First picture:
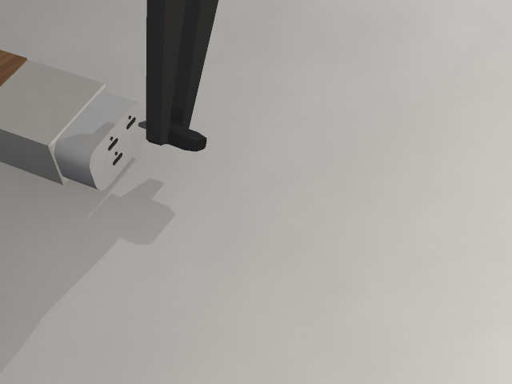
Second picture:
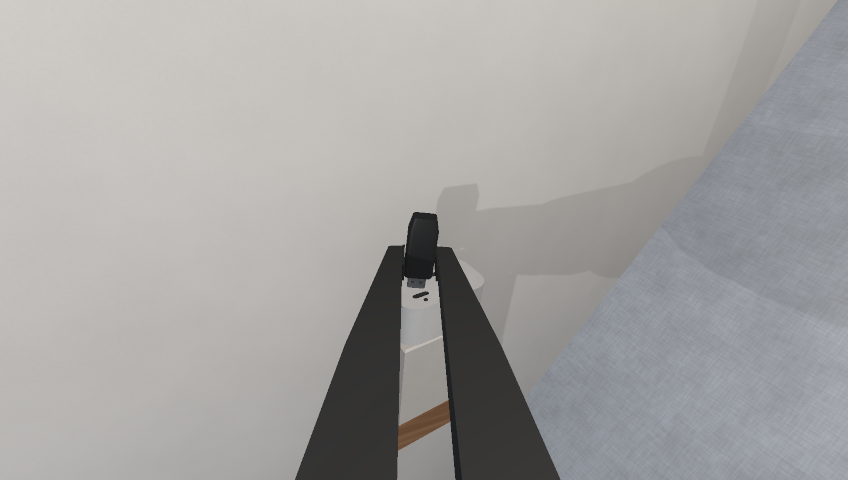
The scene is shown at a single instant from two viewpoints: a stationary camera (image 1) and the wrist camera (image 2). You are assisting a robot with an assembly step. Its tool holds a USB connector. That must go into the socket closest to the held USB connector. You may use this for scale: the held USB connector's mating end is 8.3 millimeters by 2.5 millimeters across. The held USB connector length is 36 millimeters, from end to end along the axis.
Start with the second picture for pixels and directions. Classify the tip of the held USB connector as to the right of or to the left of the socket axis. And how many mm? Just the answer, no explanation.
Left, 2.6 mm

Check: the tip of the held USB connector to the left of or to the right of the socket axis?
Left

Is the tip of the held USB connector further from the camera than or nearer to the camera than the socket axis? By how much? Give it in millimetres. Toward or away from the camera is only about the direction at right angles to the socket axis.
Nearer, 1.1 mm

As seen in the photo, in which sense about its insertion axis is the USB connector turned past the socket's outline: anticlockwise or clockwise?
clockwise

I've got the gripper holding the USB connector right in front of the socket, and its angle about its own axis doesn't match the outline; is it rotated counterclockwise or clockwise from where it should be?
It's rotated 32° clockwise from where it should be.

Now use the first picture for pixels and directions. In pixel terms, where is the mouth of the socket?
[131, 123]

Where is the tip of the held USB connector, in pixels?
[142, 123]

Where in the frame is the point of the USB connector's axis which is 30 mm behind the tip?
[190, 140]

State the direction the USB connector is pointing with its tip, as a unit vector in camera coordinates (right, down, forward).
[-0.86, -0.32, 0.40]

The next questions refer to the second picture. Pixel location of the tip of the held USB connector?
[415, 286]

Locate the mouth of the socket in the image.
[420, 294]

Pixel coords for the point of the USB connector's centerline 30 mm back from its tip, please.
[423, 228]

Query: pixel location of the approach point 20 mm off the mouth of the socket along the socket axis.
[424, 258]

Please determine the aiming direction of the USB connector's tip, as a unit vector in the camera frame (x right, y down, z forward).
[-0.12, 0.86, 0.49]

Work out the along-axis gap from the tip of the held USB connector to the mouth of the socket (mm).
5.2 mm

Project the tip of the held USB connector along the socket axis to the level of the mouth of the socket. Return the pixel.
[415, 295]

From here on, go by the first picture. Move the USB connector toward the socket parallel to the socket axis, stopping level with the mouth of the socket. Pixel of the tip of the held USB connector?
[134, 120]
